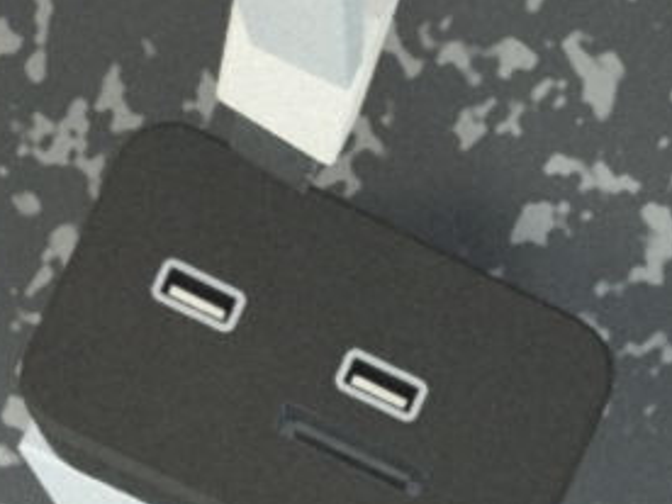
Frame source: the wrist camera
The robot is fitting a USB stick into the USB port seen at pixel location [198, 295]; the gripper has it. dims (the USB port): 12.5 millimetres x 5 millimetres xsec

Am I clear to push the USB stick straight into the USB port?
Not yet. Swing the USB stick's tail end 11.4 deg to the left and 2.8 deg toward the viewer, pivoting on its tip. Move the USB stick 14.0 mm to the left and 3.4 mm toward the viewer. Then slide it straight in.
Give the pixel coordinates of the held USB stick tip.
(273, 158)
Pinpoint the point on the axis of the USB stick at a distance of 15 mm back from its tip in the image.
(291, 91)
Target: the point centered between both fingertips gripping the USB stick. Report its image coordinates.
(333, 7)
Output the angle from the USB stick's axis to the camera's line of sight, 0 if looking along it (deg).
33.3 deg
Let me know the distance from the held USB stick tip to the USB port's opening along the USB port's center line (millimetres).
33.7 mm
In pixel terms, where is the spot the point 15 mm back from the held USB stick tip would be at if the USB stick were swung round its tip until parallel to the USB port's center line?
(269, 97)
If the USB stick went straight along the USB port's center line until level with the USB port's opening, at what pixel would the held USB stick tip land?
(279, 266)
